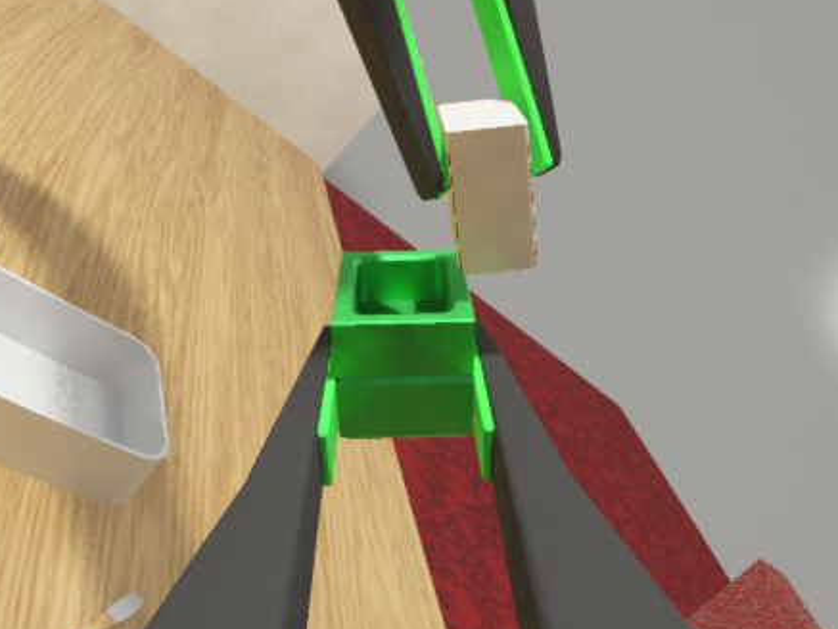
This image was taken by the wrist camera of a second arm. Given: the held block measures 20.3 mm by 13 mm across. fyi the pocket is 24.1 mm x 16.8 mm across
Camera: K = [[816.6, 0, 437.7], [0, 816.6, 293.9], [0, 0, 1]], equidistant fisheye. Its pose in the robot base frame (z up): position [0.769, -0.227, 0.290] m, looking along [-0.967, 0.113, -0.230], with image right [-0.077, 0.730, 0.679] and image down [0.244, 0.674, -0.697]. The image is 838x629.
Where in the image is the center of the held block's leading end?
(492, 249)

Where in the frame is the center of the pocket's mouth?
(402, 282)

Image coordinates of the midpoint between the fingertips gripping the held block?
(491, 182)

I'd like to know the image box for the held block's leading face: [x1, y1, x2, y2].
[451, 225, 538, 277]

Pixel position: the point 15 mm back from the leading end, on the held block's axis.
(484, 169)

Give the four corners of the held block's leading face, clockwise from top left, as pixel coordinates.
(451, 233), (519, 225), (538, 267), (461, 277)

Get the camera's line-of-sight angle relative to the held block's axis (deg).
67.5

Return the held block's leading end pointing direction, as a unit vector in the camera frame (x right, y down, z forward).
[0.11, 0.90, 0.43]

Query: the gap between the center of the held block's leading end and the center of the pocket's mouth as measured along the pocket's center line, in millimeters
5.1

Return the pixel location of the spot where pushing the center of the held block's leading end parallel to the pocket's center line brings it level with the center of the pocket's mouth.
(491, 275)

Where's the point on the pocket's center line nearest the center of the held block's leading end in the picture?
(401, 255)

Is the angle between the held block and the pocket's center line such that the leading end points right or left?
Right

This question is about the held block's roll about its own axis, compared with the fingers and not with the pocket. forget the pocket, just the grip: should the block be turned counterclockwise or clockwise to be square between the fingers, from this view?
counterclockwise

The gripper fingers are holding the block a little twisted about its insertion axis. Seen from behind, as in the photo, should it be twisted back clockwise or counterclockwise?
Counterclockwise

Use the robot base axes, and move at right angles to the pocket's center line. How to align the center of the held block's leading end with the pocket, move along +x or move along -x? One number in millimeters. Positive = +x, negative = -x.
4.1

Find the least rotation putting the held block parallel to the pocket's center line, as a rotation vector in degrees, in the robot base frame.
[-6, -1, 0]

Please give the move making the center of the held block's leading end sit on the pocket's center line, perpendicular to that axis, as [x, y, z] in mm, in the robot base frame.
[4.1, -11.2, -11.2]

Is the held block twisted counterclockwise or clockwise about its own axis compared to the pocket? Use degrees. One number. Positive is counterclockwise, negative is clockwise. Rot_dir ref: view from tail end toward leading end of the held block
0.8

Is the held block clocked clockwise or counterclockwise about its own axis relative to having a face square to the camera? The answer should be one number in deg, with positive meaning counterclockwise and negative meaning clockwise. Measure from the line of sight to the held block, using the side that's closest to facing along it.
5.2

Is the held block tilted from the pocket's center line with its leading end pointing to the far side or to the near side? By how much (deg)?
0.4 degrees to the far side

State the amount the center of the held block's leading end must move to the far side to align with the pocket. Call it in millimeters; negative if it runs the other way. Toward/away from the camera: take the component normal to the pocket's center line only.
-3.1

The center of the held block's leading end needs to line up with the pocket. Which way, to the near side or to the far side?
Near side
